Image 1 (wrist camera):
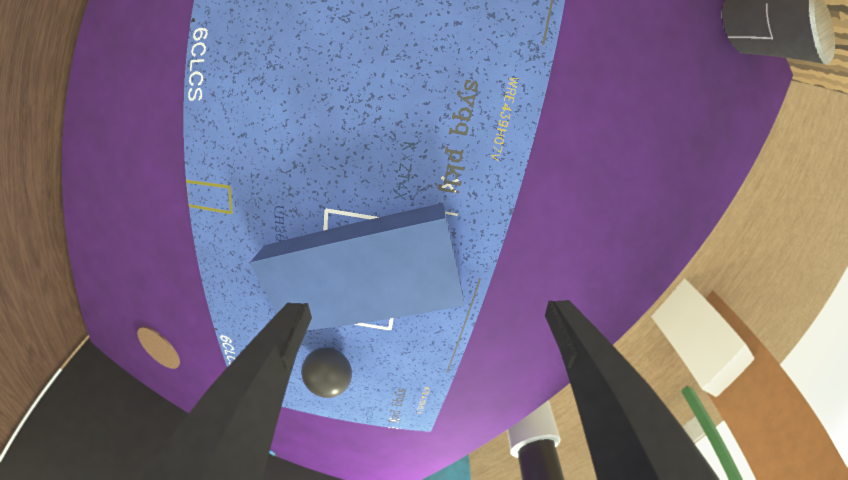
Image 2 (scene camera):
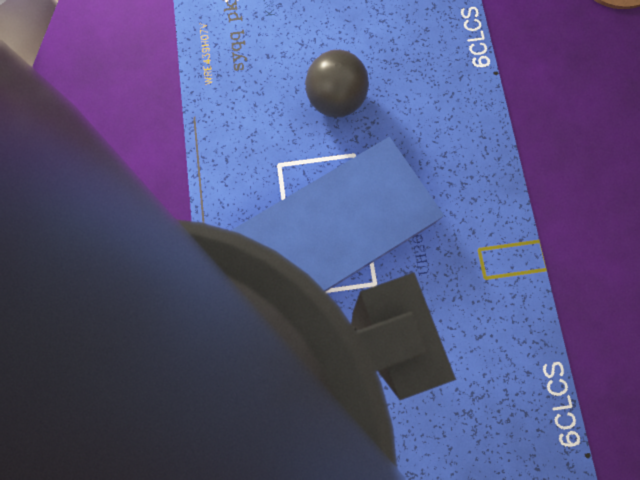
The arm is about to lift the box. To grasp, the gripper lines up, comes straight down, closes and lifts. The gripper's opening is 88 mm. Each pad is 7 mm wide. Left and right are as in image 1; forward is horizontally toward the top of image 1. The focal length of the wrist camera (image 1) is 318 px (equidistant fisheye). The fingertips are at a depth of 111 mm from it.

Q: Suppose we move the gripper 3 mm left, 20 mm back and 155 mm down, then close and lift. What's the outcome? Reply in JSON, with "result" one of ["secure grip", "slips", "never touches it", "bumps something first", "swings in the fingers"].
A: {"result": "slips"}

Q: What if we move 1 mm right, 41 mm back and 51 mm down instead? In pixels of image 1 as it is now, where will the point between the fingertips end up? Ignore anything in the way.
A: (429, 308)

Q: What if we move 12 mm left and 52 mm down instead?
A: (403, 244)
